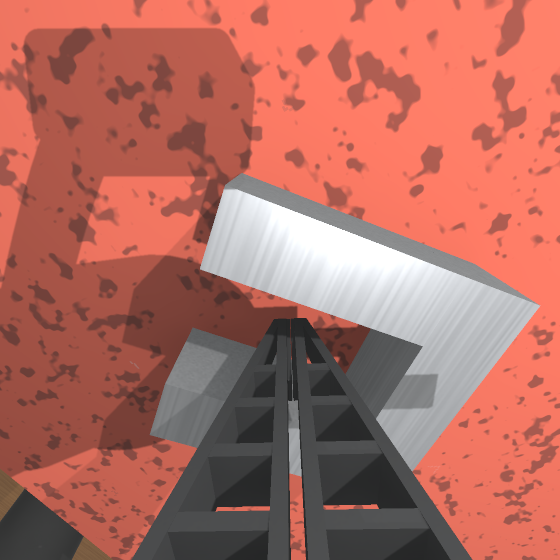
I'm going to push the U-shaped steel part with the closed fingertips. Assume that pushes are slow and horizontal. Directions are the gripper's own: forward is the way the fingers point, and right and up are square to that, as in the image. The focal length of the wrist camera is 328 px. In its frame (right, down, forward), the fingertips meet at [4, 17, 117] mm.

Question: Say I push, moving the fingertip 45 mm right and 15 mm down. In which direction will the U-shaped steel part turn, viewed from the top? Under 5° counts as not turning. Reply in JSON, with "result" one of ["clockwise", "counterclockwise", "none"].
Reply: {"result": "none"}

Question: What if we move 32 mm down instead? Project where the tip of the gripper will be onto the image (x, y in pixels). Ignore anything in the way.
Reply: [292, 398]
